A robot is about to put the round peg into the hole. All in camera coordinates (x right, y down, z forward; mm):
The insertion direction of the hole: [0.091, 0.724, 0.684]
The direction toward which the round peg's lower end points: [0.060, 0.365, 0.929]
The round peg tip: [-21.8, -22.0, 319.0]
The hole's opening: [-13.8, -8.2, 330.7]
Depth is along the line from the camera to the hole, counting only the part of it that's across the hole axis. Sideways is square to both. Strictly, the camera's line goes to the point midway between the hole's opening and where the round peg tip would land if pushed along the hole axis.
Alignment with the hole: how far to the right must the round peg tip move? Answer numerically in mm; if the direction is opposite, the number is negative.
6.1

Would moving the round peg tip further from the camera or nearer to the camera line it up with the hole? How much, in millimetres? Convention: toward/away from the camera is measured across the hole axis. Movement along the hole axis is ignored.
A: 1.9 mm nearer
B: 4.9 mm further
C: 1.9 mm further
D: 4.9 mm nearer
A

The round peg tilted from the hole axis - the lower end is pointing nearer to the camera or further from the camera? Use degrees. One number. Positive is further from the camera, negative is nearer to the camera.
25
